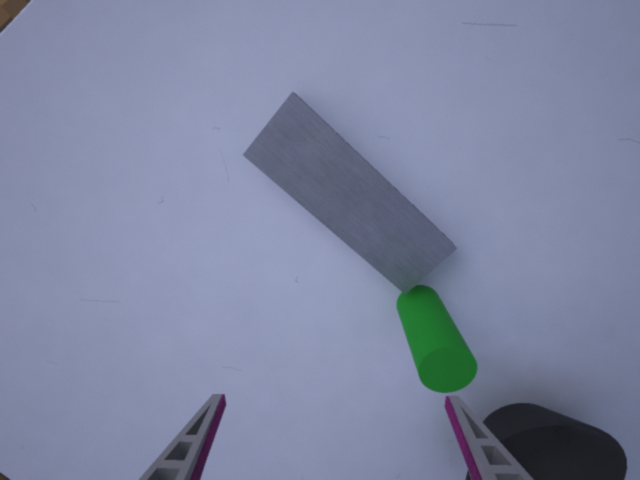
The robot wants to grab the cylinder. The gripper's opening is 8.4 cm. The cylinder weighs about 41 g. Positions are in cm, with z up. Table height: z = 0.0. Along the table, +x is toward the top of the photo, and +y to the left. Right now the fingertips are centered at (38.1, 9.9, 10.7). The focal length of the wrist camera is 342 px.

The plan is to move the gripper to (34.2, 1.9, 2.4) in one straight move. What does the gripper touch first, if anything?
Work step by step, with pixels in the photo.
Path of the gripper's tip: (334, 400) to (455, 348)
Height above the table: 10.7 cm to 2.4 cm
Nothing is in the way.
Answer: Nothing
